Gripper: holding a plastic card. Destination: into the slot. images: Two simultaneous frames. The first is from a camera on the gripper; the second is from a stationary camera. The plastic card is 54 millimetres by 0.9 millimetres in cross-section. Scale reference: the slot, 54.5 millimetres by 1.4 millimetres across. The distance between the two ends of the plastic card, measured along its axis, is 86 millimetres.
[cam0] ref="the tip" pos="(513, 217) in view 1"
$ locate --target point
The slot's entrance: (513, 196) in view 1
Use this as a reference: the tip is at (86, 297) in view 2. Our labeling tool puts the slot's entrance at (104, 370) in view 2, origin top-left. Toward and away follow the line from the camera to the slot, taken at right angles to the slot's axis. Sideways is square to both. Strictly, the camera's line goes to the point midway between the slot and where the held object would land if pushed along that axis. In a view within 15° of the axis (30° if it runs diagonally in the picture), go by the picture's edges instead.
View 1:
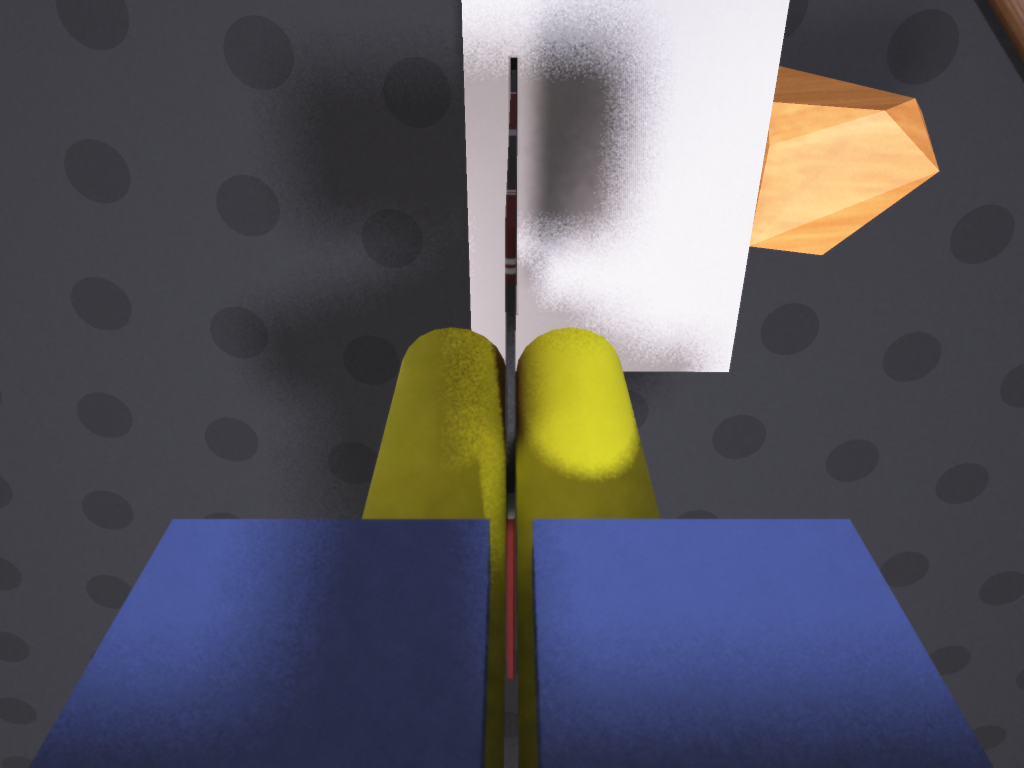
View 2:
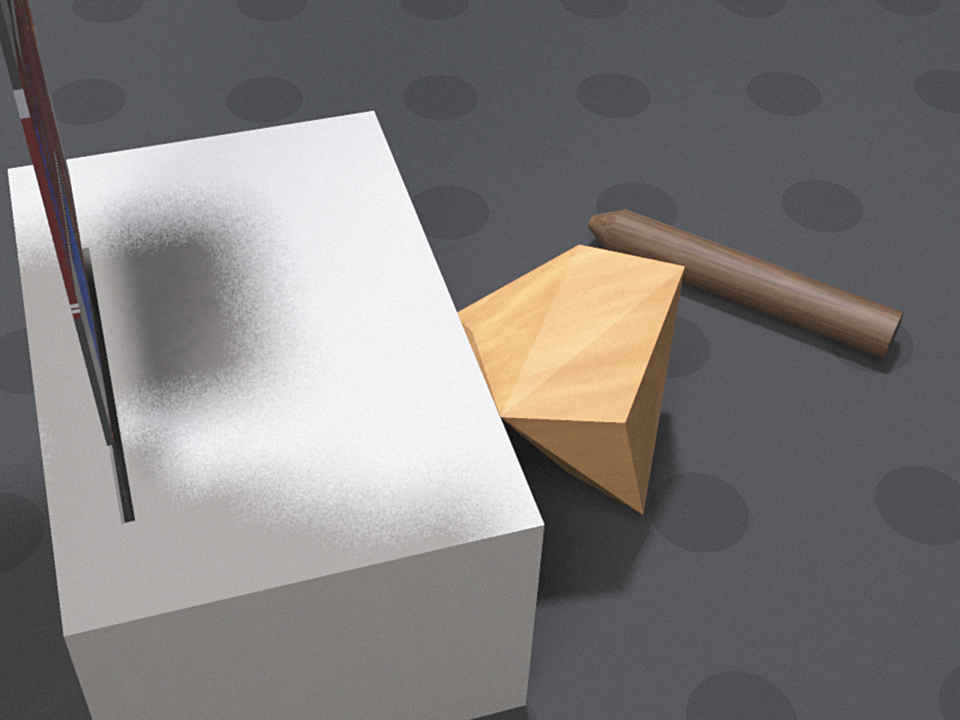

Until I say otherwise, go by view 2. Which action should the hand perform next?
It's lined up and straight, so push it straight in.
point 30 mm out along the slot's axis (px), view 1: (513, 245)
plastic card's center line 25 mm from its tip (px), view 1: (513, 264)
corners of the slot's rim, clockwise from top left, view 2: (79, 250), (89, 249), (134, 513), (123, 515)
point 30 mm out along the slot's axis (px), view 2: (65, 210)
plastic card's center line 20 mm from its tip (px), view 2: (57, 182)
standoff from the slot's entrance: 14.5 mm
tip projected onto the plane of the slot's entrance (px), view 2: (104, 370)
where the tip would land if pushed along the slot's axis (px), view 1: (513, 196)
